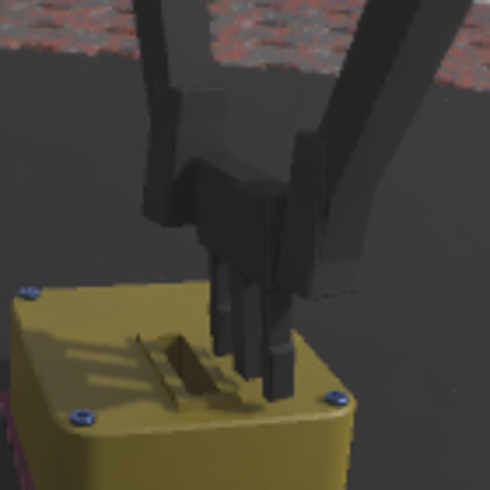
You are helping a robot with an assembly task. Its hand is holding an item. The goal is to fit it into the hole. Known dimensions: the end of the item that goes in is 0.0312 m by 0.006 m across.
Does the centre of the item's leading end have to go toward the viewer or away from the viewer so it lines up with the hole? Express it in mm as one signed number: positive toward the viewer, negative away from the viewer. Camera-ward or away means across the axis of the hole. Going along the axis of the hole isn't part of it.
-6.1

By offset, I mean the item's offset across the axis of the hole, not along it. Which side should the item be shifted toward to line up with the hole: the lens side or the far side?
the far side

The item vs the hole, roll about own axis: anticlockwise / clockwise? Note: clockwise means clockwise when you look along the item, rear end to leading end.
Anticlockwise

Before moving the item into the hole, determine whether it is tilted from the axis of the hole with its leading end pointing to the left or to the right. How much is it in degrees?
5.5° right

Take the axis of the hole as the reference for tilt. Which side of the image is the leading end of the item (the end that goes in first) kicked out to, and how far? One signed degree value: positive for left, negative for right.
-5.5°

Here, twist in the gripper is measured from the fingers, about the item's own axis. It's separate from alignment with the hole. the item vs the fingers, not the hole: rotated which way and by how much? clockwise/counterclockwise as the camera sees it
clockwise, 12.4°

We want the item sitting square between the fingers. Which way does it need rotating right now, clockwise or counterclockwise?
It needs rotating counterclockwise, by 12.4°.

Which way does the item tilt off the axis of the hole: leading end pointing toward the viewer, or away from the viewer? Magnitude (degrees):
1.6° away

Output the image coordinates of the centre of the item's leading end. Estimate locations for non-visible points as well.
(251, 374)

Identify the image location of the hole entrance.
(185, 363)

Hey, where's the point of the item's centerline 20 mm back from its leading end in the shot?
(249, 289)

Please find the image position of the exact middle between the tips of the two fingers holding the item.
(243, 251)

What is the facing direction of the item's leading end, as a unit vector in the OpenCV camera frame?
[0.06, 0.93, 0.36]

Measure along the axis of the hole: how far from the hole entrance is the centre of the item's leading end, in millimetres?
1.2 mm

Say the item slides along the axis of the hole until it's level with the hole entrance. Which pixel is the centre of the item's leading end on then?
(251, 379)

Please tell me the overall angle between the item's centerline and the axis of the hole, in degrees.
5.7
